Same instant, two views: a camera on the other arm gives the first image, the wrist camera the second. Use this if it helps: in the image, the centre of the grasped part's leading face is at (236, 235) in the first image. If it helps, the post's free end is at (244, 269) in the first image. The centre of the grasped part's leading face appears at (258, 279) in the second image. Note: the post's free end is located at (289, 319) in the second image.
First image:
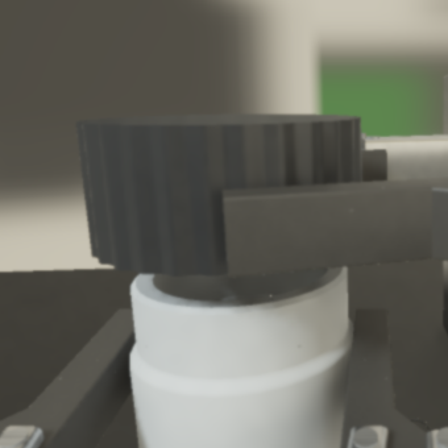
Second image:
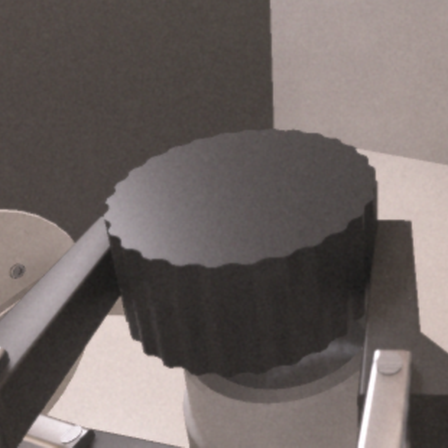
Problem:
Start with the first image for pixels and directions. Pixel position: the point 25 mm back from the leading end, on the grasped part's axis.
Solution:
(228, 125)
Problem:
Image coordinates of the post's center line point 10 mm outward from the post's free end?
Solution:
(241, 229)
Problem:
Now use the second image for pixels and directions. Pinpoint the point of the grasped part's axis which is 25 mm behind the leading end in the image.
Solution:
(248, 189)
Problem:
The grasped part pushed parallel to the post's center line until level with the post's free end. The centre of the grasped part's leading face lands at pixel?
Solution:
(262, 314)
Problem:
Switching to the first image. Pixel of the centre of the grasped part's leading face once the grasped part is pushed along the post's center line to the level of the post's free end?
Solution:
(238, 279)
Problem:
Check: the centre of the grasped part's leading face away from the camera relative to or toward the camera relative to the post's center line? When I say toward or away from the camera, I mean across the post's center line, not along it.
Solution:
Toward
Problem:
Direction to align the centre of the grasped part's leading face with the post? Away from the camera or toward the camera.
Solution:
Away
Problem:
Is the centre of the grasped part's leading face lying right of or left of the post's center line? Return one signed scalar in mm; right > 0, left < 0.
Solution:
-1.4
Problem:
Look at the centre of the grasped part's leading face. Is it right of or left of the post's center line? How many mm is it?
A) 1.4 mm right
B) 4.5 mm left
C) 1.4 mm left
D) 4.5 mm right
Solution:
C
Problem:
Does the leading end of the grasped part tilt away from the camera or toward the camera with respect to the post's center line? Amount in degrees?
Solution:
Toward, 1°
